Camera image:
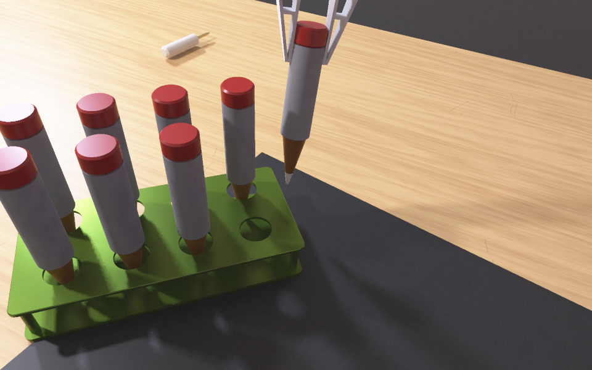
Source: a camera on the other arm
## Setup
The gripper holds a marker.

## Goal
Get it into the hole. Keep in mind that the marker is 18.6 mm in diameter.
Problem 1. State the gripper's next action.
Swing the marker's tail end 5.2° to the left and 10.7° nearer to the camera, pivoting on its bottom. Move the marker 19.4 mm to the left and 38.1 mm nearer to the camera. Then guide it straight in.
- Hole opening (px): [255, 228]
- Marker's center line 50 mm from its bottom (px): [297, 114]
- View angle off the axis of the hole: 41.1°
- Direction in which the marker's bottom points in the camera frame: [-0.14, 0.84, 0.53]
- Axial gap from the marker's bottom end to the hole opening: 2.9 mm
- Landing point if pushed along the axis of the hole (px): [287, 186]
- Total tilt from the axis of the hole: 11.9°
